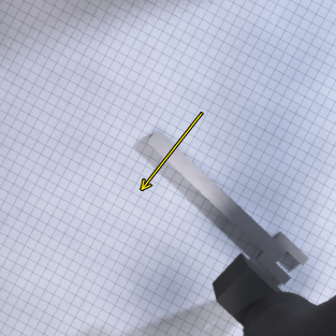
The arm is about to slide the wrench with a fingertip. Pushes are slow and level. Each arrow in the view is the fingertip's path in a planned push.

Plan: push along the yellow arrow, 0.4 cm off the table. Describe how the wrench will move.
It slides, and turns counterclockwise by about 30° (seen from above).
